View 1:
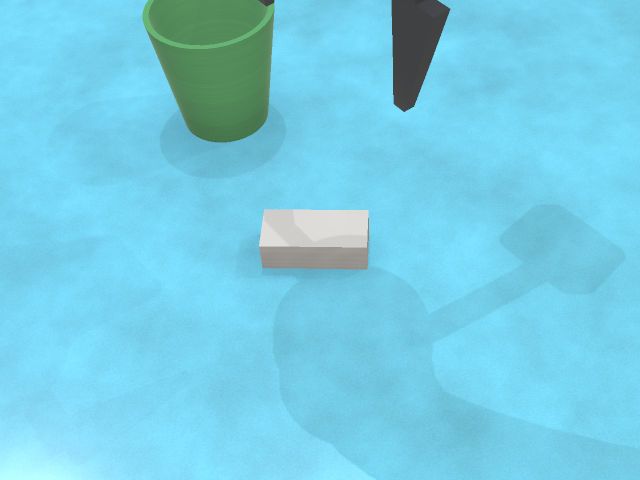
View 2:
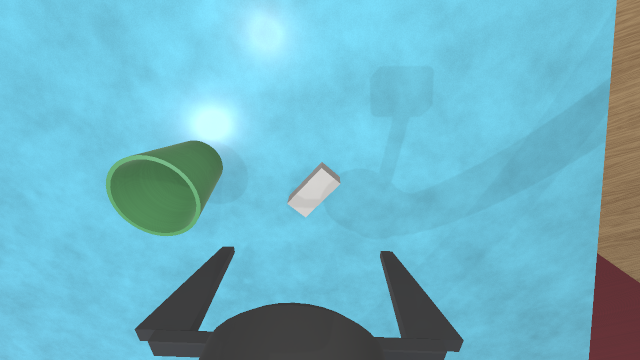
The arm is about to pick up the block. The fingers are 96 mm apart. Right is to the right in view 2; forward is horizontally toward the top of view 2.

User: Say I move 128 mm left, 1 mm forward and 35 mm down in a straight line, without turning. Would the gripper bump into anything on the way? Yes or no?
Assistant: No
